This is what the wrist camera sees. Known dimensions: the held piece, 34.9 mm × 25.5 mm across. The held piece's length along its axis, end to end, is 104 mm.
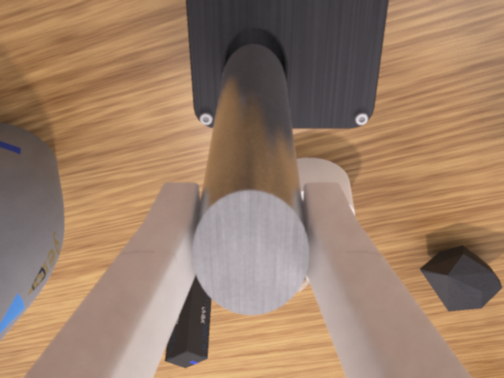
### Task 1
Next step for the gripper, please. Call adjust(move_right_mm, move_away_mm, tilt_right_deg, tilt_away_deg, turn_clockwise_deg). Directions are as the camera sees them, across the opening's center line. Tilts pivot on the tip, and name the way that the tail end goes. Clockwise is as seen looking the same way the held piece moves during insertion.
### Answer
adjust(0.4, 0.0, 0, 0, 0)
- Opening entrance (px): [254, 71]
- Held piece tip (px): [253, 88]
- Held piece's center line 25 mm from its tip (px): [253, 113]
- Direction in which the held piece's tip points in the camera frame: [0.00, -0.53, 0.84]
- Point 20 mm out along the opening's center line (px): [254, 87]
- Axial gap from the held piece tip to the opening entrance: 21 mm
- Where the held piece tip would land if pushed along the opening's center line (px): [253, 71]
